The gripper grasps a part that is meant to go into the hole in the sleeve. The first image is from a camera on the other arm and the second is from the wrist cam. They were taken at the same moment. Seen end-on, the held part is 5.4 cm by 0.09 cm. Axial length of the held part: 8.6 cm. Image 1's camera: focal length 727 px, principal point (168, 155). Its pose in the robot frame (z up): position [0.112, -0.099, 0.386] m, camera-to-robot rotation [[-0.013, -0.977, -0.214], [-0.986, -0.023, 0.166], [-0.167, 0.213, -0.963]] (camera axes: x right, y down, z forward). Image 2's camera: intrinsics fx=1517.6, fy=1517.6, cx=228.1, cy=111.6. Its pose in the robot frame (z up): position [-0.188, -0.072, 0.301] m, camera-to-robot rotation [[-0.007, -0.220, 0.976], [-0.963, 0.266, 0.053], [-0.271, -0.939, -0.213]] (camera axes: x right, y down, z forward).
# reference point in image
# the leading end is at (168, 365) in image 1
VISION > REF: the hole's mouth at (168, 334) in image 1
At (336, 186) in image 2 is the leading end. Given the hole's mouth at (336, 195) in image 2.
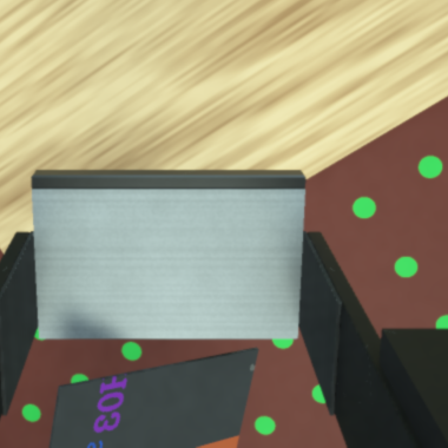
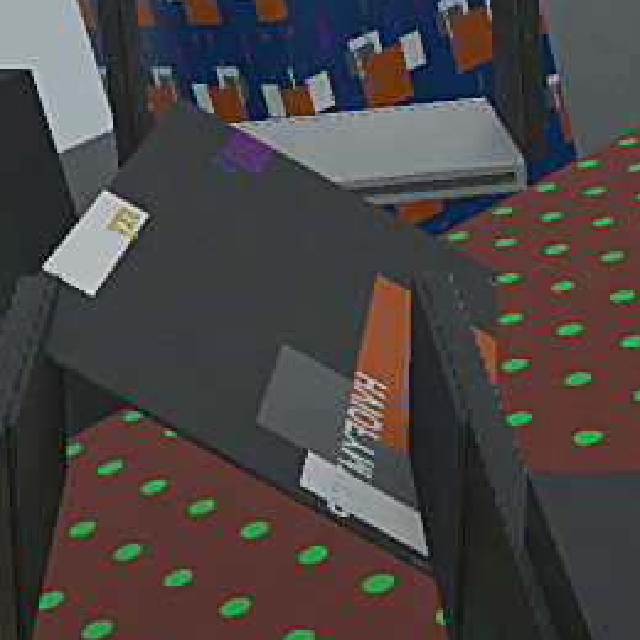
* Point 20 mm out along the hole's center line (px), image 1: (168, 411)
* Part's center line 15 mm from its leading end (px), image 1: (156, 422)
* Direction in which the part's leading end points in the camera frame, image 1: [0.17, -0.96, -0.24]
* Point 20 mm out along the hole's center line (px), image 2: (346, 239)
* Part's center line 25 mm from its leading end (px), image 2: (316, 244)
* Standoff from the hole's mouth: 6 mm
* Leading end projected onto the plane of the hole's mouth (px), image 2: (334, 174)
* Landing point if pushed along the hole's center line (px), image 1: (168, 341)
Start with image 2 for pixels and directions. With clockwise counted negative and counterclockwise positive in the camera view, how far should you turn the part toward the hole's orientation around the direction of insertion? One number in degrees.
+33.5°
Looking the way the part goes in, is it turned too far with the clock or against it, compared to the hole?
With it
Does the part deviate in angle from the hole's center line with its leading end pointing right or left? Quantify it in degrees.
9.8° right
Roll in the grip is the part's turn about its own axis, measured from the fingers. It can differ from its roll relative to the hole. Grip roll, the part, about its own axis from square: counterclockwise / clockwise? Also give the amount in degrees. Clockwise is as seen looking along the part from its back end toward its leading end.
28.0° clockwise
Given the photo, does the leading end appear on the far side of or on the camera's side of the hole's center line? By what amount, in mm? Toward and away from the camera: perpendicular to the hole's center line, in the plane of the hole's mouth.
3 mm to the camera's side
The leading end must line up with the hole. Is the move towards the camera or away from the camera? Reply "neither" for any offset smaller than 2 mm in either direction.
Away
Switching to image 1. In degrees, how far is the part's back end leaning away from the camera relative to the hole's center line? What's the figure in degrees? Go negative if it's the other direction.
-0.6
